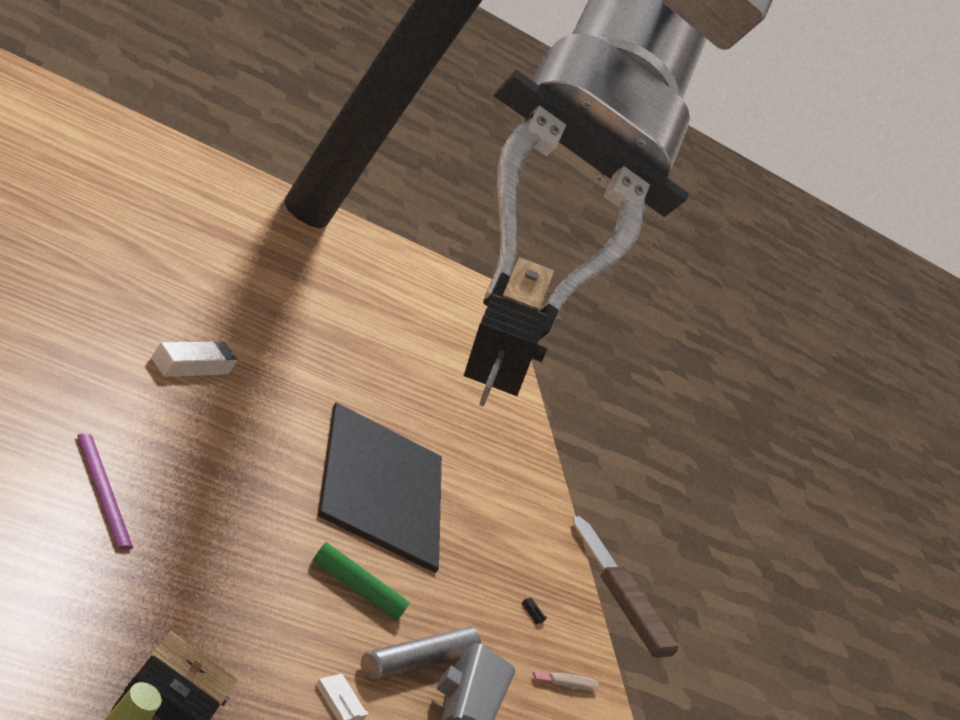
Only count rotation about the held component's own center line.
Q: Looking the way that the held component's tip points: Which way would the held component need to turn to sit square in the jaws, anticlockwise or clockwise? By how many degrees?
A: 20° anticlockwise
